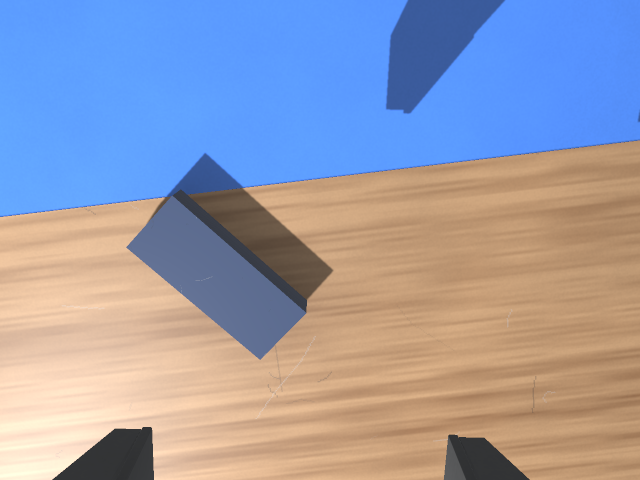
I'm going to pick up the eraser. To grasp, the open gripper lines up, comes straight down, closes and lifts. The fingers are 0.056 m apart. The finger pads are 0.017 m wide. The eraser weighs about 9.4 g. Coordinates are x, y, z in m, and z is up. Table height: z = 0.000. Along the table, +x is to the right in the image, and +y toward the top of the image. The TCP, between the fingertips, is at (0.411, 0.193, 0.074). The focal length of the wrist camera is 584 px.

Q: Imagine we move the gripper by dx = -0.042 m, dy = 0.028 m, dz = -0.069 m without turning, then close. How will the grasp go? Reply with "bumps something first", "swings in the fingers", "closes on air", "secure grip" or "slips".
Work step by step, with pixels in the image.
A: Open fingertips: (64, 238) and (255, 244)
Their height above the table: 0.005 m
Way in: a finger hits the eraser at (258, 276).
Answer: bumps something first
